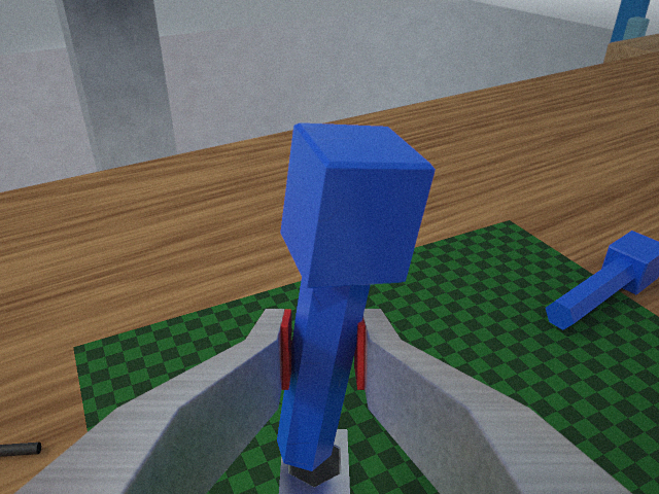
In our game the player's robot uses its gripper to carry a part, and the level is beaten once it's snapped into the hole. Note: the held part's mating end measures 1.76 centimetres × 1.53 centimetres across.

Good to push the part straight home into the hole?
Not yet. Tilt the part's top 8 degrees left and 2 degrees to the near side, pivoting on its bottom. Twist it 18 degrees clockwise, as seen from its top. Move the part 3.4 mm right. Then slide it straight in.
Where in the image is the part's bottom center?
(303, 447)
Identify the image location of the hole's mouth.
(314, 460)
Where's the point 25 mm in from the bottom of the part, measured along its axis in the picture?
(314, 389)
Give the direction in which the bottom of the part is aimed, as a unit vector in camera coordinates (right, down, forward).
[-0.15, 0.86, 0.50]
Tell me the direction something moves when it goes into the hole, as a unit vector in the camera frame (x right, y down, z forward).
[0.00, 0.84, 0.54]
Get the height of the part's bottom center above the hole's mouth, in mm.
6.5
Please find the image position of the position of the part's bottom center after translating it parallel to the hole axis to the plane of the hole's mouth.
(304, 460)
